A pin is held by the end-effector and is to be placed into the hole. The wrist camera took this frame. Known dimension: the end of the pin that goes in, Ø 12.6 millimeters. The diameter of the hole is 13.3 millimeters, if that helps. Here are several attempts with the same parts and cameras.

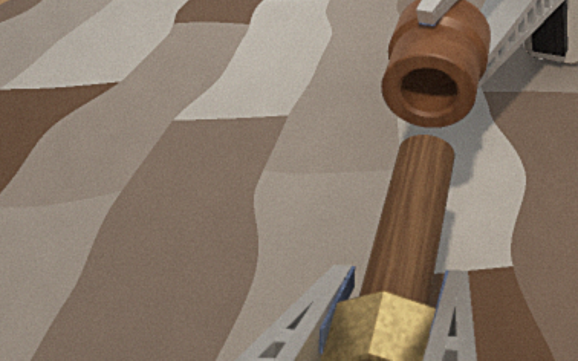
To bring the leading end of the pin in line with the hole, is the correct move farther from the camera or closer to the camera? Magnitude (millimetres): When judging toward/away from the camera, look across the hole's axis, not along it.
8.1 mm closer

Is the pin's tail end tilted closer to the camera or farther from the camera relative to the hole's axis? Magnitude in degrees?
7° farther

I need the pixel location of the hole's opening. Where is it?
[428, 92]

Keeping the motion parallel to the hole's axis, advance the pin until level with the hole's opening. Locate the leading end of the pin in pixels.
[434, 121]

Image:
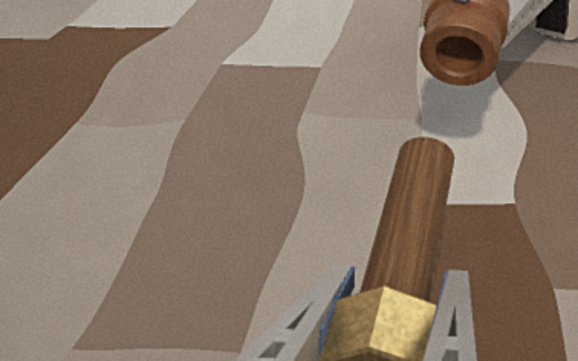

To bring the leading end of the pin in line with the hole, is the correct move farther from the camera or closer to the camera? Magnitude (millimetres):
2.1 mm farther

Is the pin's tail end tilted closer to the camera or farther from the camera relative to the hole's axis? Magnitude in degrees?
2° farther

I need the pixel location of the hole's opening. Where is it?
[458, 56]

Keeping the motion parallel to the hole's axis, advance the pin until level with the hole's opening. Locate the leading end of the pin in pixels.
[454, 49]

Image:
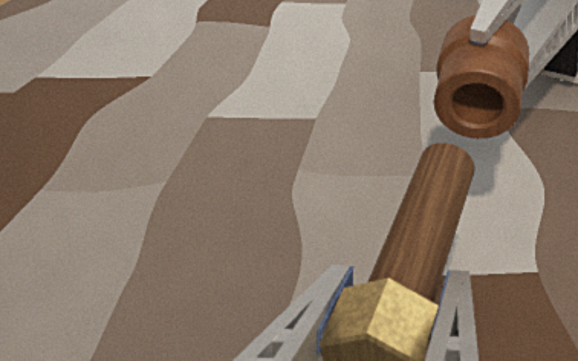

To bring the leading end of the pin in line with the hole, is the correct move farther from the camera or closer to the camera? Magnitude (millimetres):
1.6 mm closer

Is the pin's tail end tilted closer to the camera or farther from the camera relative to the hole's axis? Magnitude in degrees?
2° farther

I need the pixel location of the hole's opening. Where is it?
[477, 106]

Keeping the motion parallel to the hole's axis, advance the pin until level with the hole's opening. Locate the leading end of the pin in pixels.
[459, 108]

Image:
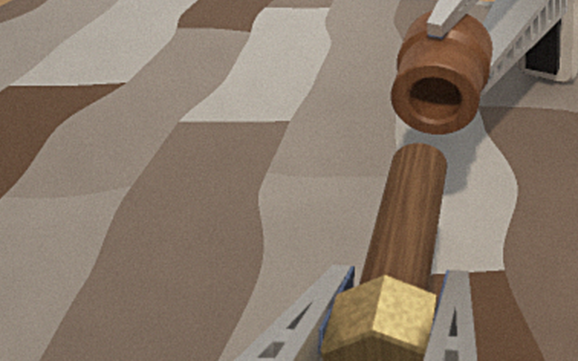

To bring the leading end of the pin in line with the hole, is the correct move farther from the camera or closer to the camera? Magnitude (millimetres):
4.4 mm closer

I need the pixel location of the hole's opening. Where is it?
[434, 101]

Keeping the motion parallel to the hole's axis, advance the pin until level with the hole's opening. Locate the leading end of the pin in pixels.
[432, 114]

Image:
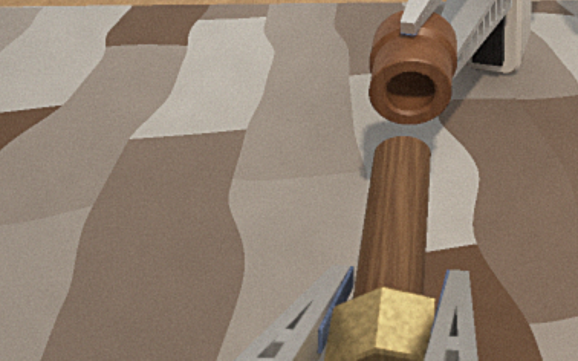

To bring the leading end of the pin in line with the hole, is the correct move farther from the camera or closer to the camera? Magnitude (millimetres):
5.9 mm farther

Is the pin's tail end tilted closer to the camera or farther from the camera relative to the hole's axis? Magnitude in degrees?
7° farther

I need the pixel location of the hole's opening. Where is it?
[410, 93]

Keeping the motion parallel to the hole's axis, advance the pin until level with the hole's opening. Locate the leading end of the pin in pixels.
[410, 75]
